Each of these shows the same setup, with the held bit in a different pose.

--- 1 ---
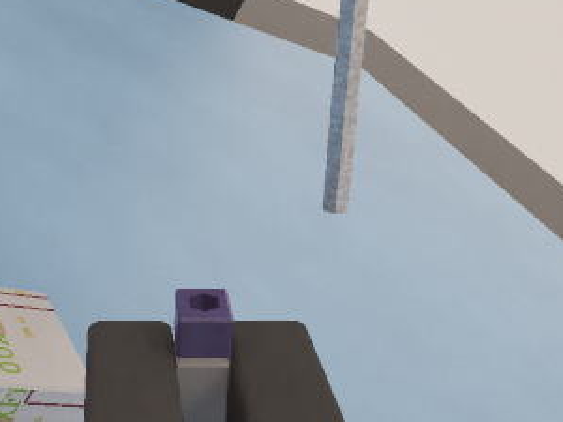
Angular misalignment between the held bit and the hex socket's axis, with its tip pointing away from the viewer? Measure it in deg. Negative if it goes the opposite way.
-4

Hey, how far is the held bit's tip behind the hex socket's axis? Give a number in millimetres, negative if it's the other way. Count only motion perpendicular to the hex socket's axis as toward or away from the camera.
22

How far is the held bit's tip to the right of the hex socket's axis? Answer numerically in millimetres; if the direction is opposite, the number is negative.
15

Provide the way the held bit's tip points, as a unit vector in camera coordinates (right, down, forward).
[0.00, 0.91, 0.40]

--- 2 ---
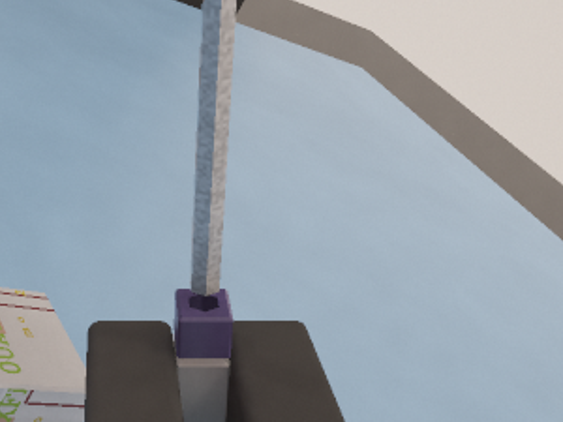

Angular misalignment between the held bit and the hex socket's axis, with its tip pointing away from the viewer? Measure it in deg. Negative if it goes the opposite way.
0

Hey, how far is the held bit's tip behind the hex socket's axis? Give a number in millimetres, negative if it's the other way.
0

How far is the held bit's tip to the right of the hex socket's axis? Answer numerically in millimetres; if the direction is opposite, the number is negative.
0

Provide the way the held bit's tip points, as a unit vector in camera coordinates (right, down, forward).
[0.00, 0.89, 0.46]

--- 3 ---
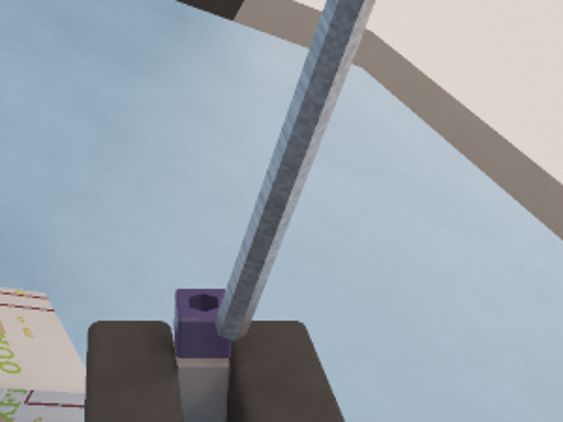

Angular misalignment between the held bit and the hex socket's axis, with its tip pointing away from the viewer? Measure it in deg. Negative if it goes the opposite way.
17

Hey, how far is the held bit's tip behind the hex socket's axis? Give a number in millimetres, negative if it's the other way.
-6

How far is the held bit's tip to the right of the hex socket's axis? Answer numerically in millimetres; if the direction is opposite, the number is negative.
3

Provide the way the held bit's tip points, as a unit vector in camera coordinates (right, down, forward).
[-0.14, 0.69, 0.71]

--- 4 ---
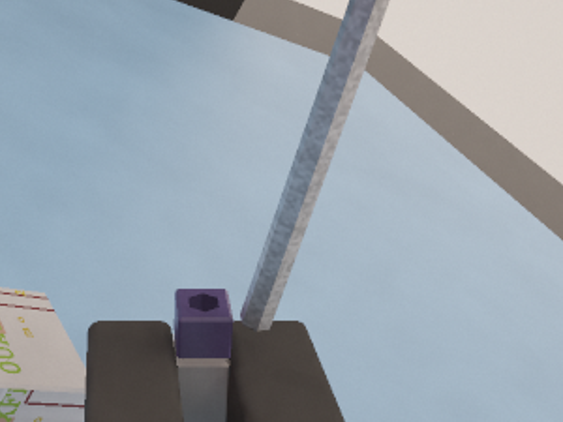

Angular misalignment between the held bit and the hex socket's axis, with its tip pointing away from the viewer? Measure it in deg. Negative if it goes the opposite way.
-4

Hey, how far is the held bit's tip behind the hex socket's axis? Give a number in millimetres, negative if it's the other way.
-4

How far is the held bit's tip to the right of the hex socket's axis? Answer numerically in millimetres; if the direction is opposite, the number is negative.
6

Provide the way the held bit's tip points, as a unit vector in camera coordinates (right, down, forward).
[-0.24, 0.88, 0.42]
